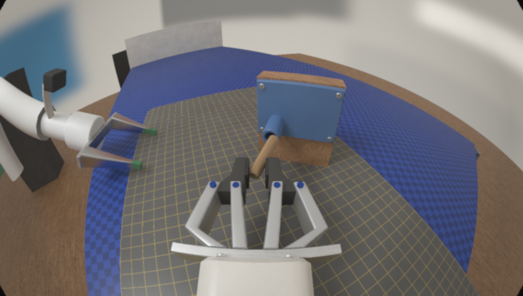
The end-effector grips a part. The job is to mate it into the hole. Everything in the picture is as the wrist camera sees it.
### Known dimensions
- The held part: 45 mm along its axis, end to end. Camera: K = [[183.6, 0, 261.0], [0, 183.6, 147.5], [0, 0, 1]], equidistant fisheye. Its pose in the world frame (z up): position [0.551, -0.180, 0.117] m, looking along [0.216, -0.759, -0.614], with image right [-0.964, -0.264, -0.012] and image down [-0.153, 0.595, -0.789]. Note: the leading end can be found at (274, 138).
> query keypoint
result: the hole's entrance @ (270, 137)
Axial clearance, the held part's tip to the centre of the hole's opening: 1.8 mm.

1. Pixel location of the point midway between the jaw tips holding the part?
(257, 165)
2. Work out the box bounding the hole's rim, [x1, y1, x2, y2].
[265, 132, 275, 141]
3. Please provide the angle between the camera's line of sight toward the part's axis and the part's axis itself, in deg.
45
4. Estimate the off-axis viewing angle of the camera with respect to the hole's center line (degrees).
36
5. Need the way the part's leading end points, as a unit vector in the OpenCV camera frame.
[0.40, -0.65, 0.65]
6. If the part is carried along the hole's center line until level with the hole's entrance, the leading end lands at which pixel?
(274, 137)
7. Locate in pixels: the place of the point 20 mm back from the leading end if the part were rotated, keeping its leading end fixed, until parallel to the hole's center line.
(269, 152)
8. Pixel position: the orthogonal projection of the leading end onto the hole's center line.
(269, 138)
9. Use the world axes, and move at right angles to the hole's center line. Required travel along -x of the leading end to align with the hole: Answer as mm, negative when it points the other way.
-4
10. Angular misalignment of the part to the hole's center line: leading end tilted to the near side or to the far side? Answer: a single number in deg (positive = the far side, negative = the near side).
-8
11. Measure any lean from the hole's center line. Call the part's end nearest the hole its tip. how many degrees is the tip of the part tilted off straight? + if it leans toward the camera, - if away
+8°
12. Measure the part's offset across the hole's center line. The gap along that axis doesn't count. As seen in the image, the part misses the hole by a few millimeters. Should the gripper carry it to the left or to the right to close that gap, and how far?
To the left, 4 mm
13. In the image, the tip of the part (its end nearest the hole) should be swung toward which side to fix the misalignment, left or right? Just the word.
left
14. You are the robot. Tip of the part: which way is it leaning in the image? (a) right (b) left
a
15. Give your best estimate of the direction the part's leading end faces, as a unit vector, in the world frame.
[-0.14, -0.98, 0.10]
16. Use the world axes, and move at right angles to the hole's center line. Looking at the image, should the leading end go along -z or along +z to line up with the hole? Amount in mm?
0 mm
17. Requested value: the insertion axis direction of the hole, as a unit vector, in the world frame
[0.00, -1.00, 0.00]
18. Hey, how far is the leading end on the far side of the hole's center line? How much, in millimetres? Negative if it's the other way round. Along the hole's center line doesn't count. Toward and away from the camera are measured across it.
-2
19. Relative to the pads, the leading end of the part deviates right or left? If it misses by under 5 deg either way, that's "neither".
Right
